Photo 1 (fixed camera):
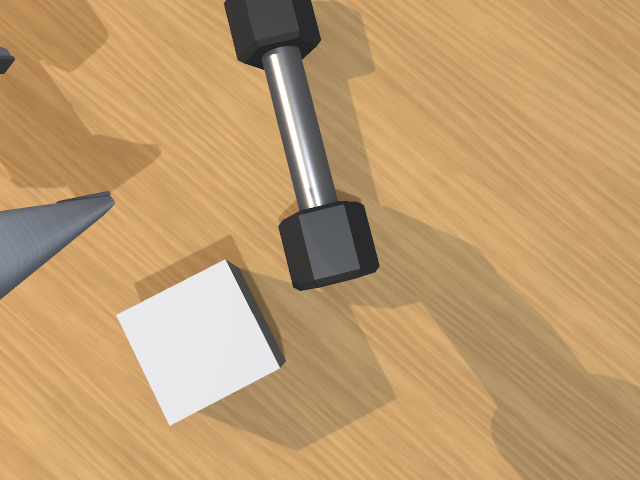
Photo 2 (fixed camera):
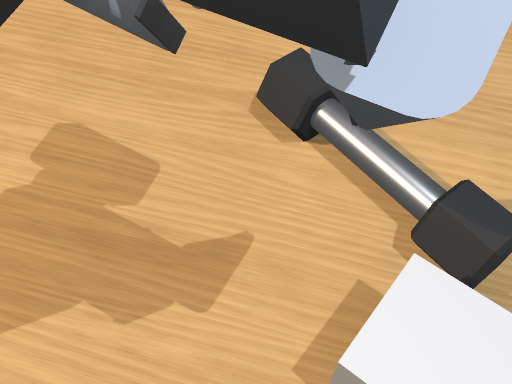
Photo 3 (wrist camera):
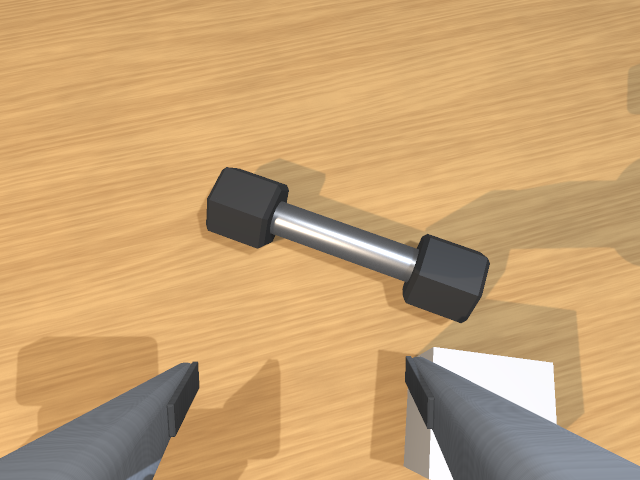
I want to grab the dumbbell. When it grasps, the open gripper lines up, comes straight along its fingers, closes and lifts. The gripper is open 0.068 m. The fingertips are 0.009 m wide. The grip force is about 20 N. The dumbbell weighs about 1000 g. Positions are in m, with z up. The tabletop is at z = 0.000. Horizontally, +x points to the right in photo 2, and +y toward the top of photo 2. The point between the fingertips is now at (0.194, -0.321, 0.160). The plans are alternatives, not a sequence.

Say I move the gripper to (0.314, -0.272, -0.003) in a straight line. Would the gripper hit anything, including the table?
Yes.

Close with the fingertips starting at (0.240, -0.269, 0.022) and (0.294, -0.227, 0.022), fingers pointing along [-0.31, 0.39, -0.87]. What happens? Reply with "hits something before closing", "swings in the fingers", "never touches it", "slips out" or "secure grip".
secure grip

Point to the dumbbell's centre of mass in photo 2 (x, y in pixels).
(376, 158)

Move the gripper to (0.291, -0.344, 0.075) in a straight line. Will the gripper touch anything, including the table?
No
